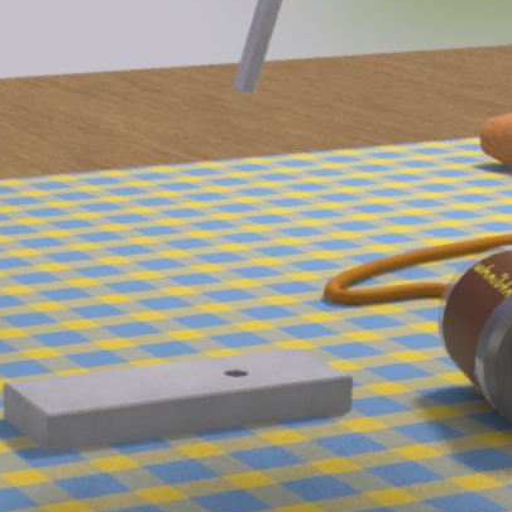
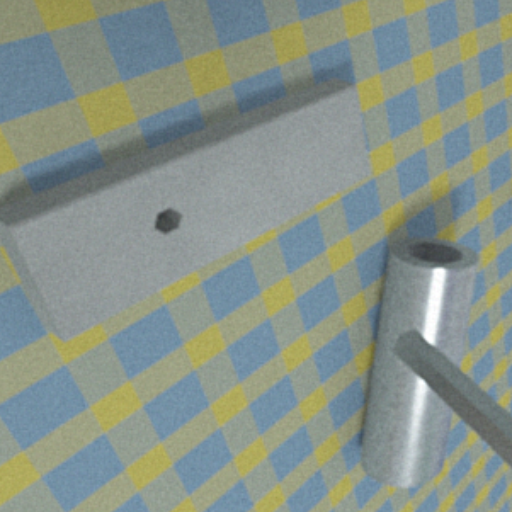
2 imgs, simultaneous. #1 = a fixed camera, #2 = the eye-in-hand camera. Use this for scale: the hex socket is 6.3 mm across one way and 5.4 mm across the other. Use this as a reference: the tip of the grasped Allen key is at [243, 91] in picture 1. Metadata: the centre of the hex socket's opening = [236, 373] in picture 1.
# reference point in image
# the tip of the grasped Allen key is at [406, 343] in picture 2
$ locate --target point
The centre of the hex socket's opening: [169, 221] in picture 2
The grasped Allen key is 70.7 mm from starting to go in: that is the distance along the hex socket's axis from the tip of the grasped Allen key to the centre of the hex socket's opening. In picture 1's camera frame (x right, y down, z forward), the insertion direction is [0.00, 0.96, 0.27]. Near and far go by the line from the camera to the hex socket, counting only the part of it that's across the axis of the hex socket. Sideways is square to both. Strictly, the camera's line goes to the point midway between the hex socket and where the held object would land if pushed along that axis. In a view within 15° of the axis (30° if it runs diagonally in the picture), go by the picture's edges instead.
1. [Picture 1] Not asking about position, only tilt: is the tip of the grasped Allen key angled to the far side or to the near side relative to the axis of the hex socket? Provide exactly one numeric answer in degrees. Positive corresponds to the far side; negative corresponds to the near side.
-5

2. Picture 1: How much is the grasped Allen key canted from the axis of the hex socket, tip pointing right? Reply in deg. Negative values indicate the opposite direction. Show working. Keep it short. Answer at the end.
Tip at [243, 91]
20 mm back along its center line: [267, 10]
If it were straight, that would be at [245, 8]
The difference has a component of 21.9 px right
At about 4.23 px/mm, that's 21.9 / 4.23 = 5.2 mm
Its back end leans asin(5.2 / 20) = 15° that way, so its tip points left
So: -15

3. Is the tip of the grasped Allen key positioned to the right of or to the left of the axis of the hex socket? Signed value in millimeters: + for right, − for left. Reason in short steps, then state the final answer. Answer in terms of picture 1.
Tip at [243, 91], hex socket at [236, 373]
Gap along the axis ≈ 70.7 mm
Pushed straight in, it lands at [235, 373]
Its miss has a component of 0.2 px left
Scale that way ≈ 4.02 px/mm
Offset = 0.2 / 4.02 = 0.0 mm
So: 0.0

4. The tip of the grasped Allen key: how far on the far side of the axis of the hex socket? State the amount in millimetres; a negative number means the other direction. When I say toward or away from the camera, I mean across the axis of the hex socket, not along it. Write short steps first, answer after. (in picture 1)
Picture 1: tip at [243, 91], hex socket at [236, 373]
Picture 2: tip at [406, 343], hex socket at [169, 221]
Let g be the gap along the axis, d the offset away from picture 1's camera, and s the offset to the right in picture 1
s ≈ 0.0 mm
In picture 1 it looks 67.8 mm out along the axis: 0.96 g + 0.29 d = 67.8
In picture 2 it looks 0.1 mm across the axis (down is positive): 0.9 d + 0.44 s = 0.1
Solving: g = 70.6 mm, d = 0.1 mm
So: +0.1

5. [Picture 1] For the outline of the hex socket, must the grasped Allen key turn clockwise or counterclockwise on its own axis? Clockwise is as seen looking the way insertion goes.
Counterclockwise

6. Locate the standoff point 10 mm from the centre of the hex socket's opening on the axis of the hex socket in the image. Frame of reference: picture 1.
[237, 334]

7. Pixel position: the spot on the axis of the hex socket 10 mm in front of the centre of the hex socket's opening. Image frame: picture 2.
[196, 235]

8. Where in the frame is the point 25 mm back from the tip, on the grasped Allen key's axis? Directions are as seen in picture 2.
[493, 424]

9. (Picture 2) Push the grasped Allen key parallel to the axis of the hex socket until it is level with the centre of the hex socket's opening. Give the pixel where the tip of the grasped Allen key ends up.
[169, 221]
